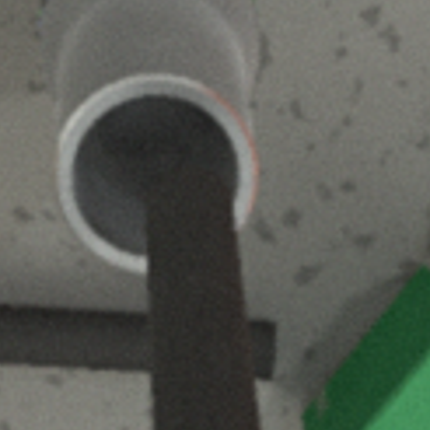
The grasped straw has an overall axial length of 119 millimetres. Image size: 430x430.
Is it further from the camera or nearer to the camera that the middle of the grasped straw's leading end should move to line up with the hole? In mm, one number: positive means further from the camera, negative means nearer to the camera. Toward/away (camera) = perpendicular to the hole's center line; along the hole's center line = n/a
+0.8
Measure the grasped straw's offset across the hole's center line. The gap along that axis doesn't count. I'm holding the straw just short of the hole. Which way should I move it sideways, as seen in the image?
Left.
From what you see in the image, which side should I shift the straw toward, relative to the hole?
The left
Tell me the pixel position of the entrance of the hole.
[155, 177]
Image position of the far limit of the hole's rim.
[160, 257]
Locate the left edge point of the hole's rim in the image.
[71, 183]
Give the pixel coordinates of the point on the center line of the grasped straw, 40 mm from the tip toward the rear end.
[203, 389]
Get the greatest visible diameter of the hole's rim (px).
169 px
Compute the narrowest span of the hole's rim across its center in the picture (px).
162 px
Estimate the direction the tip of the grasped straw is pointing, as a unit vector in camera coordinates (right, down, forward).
[0.01, -0.51, 0.86]
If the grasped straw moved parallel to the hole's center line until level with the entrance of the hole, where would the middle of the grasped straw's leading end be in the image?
[185, 166]
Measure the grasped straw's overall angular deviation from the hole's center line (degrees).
0°
